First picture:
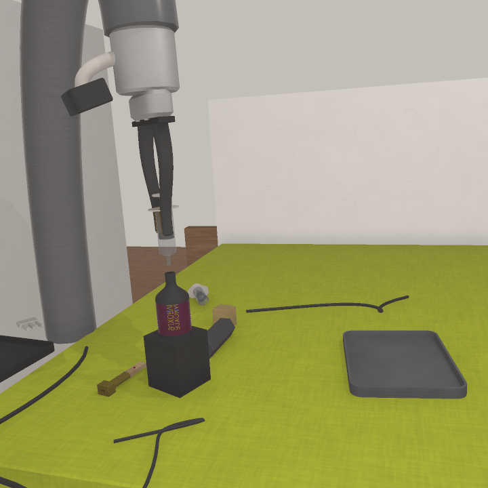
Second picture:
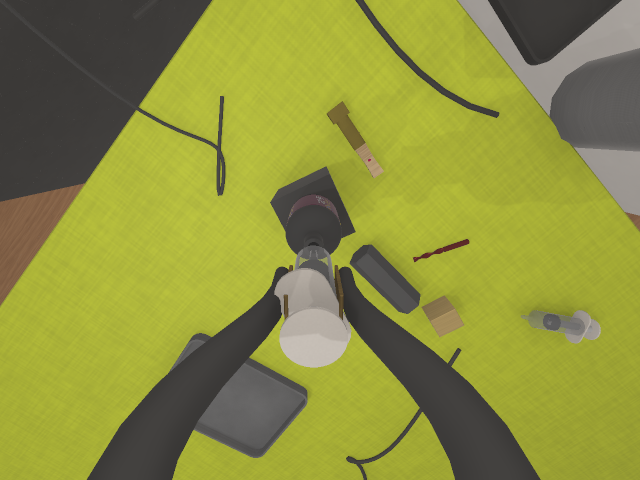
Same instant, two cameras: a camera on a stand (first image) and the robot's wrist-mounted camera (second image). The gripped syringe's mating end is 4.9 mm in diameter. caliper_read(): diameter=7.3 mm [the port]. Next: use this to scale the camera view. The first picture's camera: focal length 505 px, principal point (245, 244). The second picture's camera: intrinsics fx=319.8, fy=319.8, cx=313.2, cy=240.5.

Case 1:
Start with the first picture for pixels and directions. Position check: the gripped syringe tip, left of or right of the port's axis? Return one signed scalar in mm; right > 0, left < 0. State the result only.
-0.3
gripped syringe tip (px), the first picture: (169, 265)
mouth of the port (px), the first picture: (169, 272)
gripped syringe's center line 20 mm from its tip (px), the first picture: (167, 248)
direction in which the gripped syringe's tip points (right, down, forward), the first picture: [0.06, 0.98, 0.21]
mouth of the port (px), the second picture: (313, 247)
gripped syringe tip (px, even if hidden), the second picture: (313, 252)
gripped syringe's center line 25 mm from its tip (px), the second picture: (313, 270)
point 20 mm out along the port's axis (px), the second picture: (313, 260)
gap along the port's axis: 8.7 mm
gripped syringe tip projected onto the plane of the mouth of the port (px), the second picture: (313, 247)
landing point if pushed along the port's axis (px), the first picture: (169, 272)
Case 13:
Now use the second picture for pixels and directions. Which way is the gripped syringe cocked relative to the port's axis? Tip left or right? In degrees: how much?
0°
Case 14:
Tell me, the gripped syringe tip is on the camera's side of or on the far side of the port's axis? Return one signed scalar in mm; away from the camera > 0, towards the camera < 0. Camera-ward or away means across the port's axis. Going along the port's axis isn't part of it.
-0.3
